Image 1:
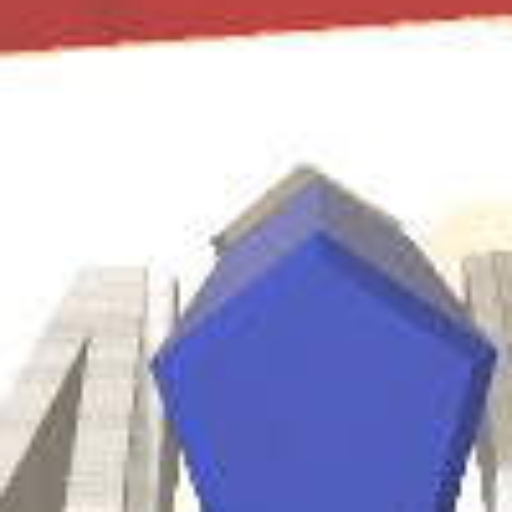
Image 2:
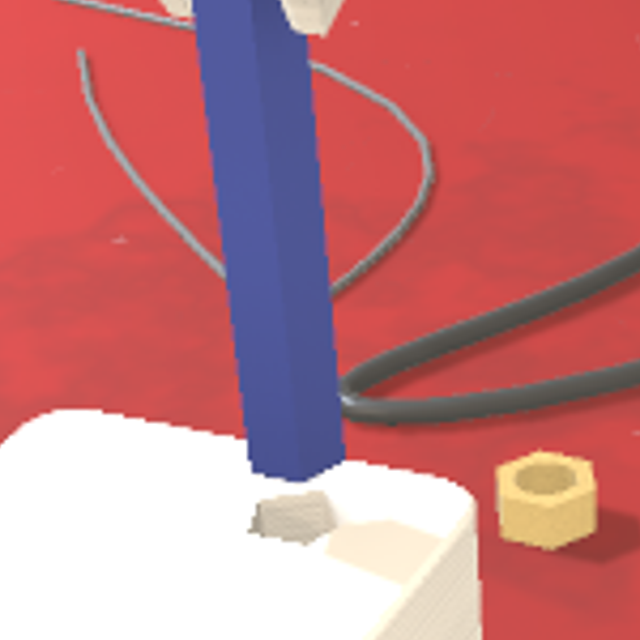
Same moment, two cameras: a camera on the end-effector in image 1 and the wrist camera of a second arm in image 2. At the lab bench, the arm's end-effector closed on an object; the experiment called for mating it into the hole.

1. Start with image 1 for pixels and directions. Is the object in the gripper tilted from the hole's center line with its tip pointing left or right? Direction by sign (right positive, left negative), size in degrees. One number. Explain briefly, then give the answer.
Tip at (320, 272)
50 mm back along its center line: (323, 350)
If it were straight, that would be at (323, 352)
The difference has a component of 0.1 px left
At about 22.72 px/mm, that's 0.1 / 22.72 = 0.0 mm
Its rear end leans asin(0.0 / 50) = 0° that way
Final answer: 0
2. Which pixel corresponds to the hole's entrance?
(311, 265)
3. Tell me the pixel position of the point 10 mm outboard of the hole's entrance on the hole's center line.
(311, 276)
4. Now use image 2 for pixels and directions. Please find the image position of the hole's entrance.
(298, 516)
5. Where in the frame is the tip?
(296, 463)
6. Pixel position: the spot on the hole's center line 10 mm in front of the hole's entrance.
(290, 448)
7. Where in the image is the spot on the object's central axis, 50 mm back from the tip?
(254, 70)
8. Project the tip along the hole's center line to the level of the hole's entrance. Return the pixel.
(302, 517)
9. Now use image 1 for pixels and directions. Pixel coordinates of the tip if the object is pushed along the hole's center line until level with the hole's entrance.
(320, 264)
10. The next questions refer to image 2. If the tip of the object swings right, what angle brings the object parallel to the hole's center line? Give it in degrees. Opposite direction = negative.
0
